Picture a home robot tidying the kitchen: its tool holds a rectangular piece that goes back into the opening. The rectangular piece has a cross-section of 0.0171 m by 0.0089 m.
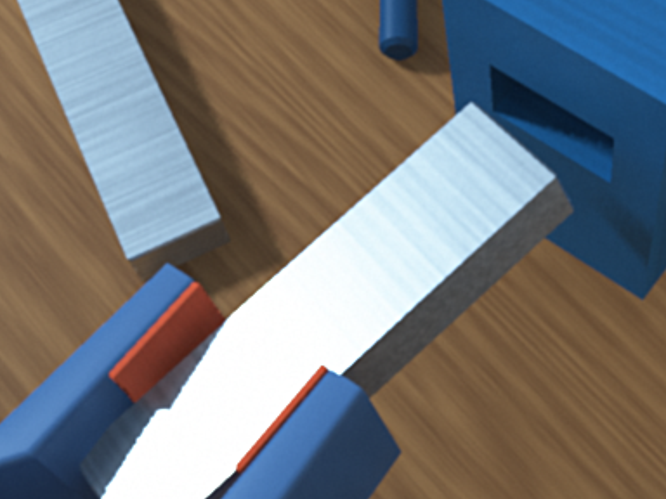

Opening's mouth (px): [550, 124]
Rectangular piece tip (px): [524, 154]
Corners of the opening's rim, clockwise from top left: [489, 64], [614, 138], [610, 183], [492, 111]
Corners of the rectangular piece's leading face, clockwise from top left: [476, 103], [556, 174], [573, 205], [495, 136]
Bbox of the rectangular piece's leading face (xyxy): [476, 103, 573, 205]
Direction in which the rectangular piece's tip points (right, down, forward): [0.73, -0.67, 0.12]
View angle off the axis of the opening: 64°
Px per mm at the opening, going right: 7.6
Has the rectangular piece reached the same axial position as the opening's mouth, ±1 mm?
No
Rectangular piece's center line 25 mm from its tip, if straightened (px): [402, 298]
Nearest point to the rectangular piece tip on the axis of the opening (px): [521, 158]
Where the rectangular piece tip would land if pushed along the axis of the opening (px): [553, 119]
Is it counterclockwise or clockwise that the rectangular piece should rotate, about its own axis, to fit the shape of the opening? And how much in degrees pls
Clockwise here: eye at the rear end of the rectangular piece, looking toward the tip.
12° clockwise
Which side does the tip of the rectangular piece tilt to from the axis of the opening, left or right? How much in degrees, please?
8° right
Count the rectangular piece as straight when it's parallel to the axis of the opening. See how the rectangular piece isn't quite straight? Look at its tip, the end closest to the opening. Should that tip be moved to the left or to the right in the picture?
Left
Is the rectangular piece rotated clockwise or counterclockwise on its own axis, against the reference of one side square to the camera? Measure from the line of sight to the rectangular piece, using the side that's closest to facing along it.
Counterclockwise
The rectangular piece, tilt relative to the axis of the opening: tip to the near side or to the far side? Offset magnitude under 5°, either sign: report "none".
Near side
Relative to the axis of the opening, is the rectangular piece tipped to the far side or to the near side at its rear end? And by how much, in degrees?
14° to the far side
